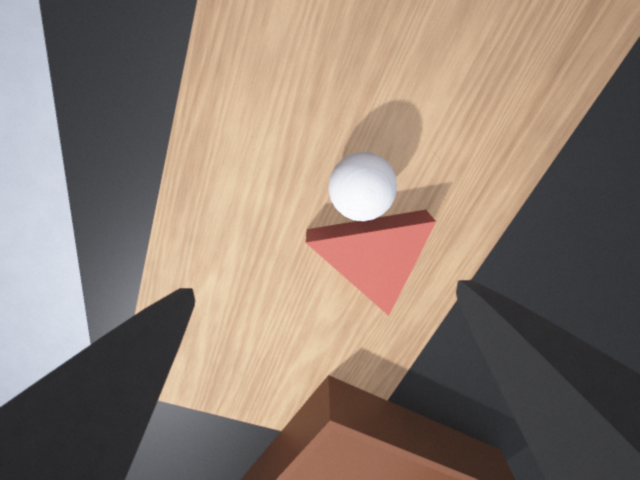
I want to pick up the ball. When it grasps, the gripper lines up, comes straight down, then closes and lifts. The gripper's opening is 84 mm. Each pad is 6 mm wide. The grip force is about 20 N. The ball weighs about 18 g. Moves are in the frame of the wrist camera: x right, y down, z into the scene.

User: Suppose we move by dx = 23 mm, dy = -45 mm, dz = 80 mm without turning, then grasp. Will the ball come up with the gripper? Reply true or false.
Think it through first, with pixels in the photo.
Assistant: Open fingertips: (288, 191) and (438, 186)
Their height above the table: 23 mm
Way in: clear.
The fingers overlap it by 16 mm from their tips.
Width at the pads: 37 mm
Once gripped, the pads press on it about 10° from head-on.
Weight: about 18 g
Center of mass: (362, 186), 0 mm horizontally from the middle of where it's gripped
The pads can hold that.
Answer: true

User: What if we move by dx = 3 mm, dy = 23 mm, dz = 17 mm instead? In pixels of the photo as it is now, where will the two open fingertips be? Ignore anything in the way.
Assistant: (218, 348) and (445, 342)

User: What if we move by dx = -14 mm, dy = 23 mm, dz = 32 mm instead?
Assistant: (190, 336) and (391, 330)

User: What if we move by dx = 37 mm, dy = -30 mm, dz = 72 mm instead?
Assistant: (313, 217) and (469, 212)

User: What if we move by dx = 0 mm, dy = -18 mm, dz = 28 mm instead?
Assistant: (220, 238) and (428, 232)
